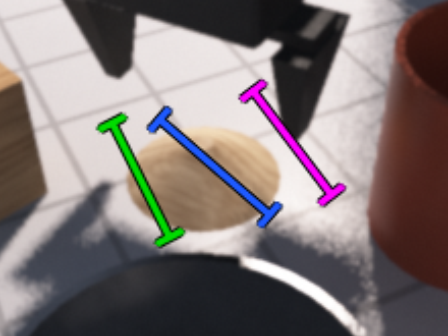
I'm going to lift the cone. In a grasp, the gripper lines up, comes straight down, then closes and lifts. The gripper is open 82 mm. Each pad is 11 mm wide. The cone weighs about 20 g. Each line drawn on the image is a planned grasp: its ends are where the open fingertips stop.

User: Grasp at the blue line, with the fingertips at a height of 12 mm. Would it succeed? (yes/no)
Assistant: no
